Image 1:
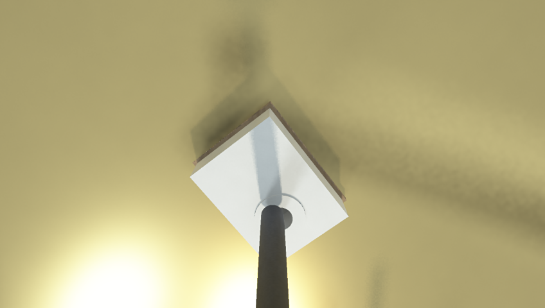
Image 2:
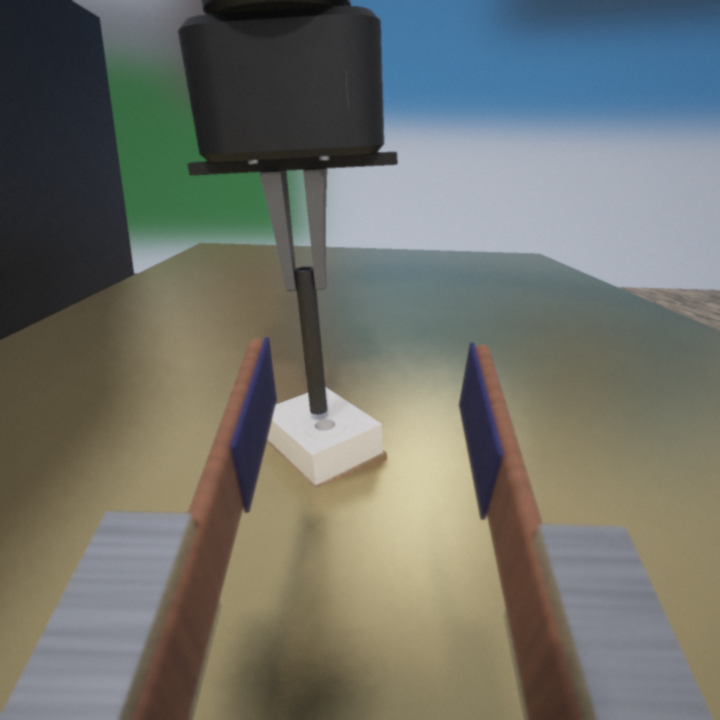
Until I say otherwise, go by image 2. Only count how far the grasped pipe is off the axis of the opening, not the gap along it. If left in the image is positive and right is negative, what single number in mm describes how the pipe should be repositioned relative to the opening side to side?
-3.0 mm

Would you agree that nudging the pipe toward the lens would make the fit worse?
No

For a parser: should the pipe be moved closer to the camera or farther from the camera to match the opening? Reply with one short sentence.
It should be moved closer to the camera.
